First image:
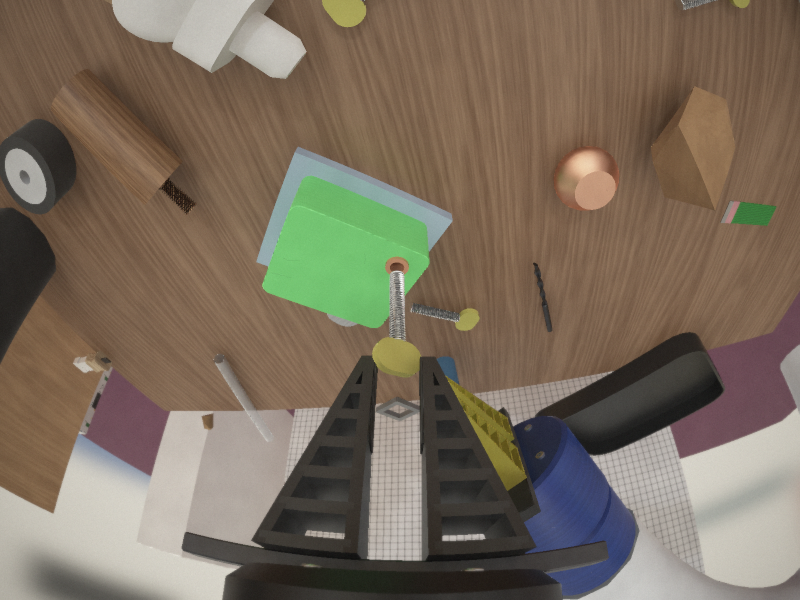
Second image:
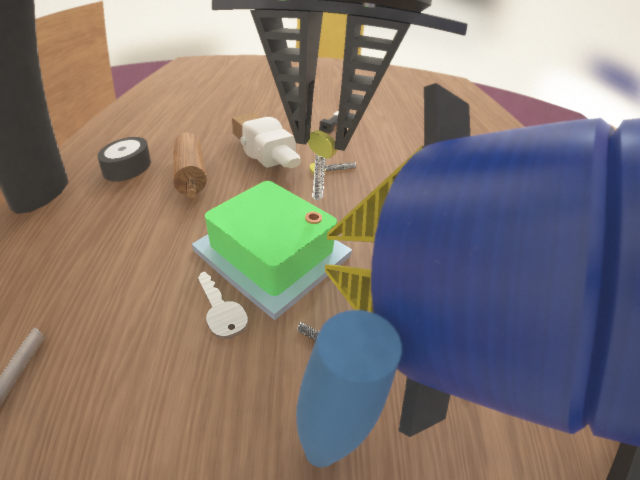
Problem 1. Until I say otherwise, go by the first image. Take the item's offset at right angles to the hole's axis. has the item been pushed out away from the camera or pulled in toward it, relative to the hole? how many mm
pulled in toward the camera, 5.9 mm
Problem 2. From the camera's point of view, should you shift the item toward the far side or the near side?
The far side
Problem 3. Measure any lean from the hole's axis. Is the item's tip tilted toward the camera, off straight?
Yes.
